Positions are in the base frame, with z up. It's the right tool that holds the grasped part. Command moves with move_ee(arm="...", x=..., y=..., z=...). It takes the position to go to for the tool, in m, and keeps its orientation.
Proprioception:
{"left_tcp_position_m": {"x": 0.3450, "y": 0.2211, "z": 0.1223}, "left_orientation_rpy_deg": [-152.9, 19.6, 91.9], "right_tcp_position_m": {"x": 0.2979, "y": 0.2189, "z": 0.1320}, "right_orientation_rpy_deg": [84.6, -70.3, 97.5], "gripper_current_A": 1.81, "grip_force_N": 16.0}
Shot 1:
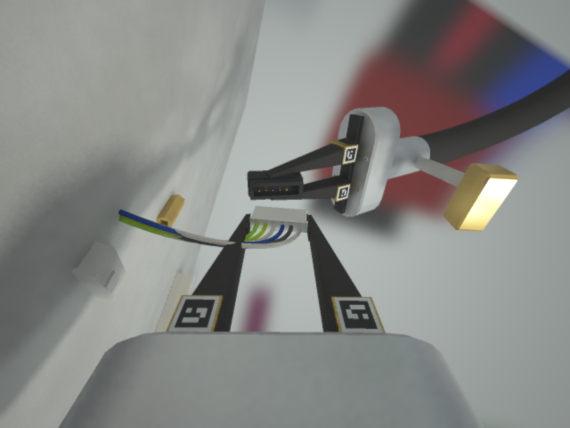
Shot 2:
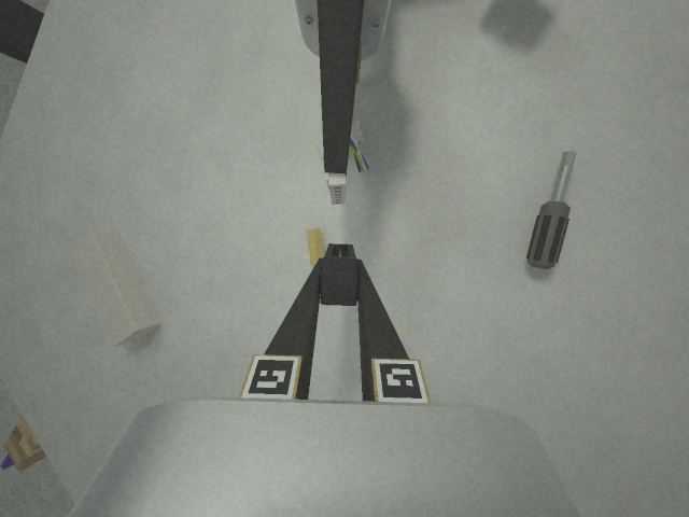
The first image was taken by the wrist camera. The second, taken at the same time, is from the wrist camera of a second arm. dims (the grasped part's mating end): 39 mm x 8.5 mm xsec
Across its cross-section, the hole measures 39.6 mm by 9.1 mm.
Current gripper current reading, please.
1.81 A
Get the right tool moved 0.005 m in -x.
move_ee(arm="right", x=0.2929, y=0.2189, z=0.1320)
